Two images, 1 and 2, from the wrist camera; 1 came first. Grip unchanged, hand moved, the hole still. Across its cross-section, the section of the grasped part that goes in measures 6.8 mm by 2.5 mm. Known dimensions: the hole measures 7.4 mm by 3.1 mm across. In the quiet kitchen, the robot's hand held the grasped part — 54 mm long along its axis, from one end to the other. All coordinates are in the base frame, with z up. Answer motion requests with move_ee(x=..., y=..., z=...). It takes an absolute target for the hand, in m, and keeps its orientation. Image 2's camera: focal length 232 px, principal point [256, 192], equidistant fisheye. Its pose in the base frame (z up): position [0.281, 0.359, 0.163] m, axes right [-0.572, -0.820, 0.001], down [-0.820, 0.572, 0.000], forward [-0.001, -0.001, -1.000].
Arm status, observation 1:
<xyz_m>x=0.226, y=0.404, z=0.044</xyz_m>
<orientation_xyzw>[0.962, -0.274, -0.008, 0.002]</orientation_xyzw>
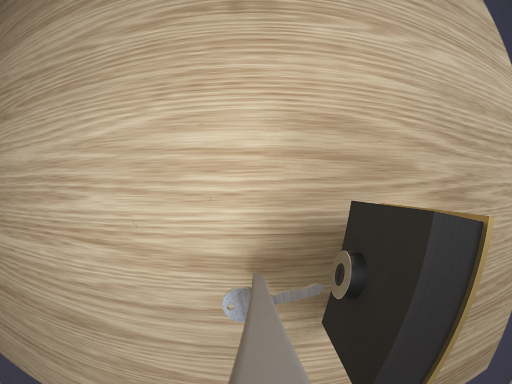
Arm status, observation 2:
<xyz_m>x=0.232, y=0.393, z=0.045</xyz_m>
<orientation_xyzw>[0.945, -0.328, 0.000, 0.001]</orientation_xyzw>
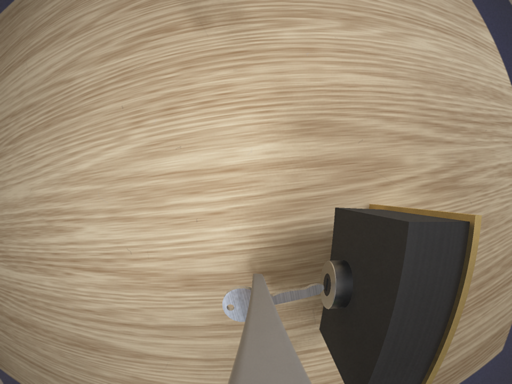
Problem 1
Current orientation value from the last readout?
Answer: [0.945, -0.328, 0.000, 0.001]

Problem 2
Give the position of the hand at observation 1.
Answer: x=0.226, y=0.404, z=0.044
